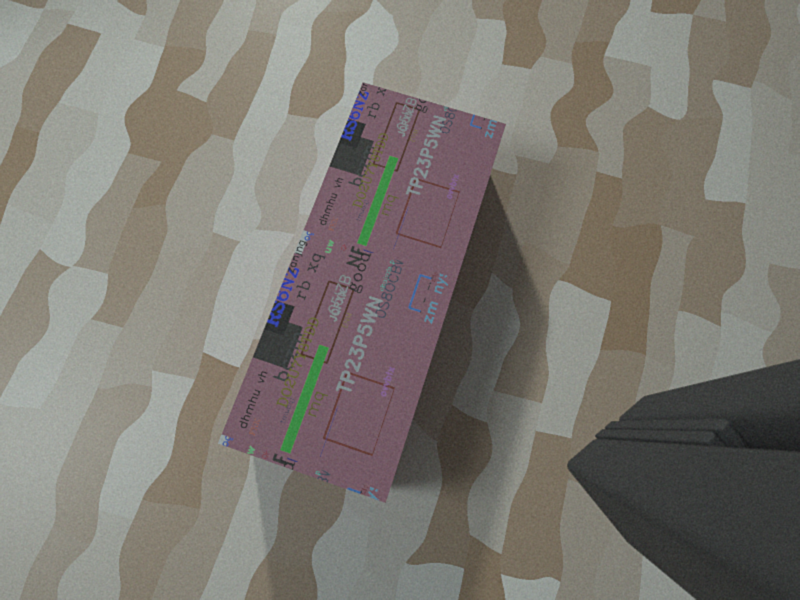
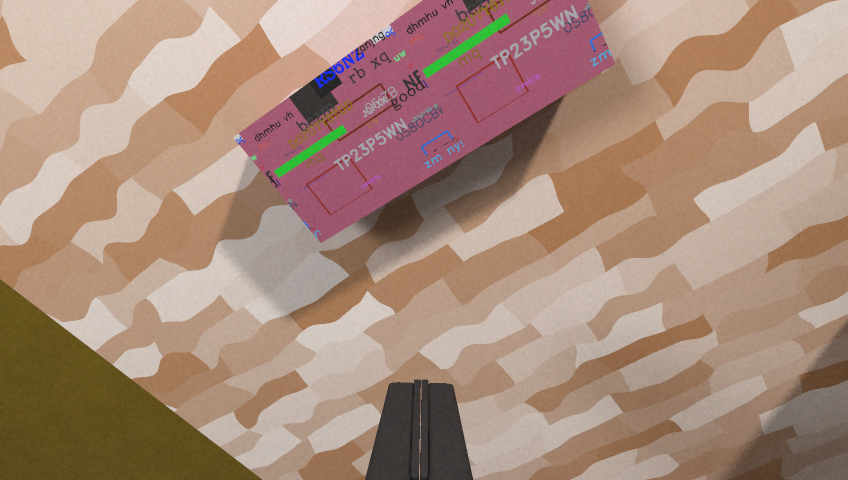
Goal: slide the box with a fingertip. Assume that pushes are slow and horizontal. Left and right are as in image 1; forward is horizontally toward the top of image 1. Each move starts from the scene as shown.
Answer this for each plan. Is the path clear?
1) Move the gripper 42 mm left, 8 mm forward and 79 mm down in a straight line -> No.
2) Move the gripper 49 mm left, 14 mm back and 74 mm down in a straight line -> No.
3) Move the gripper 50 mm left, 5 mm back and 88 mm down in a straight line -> No.
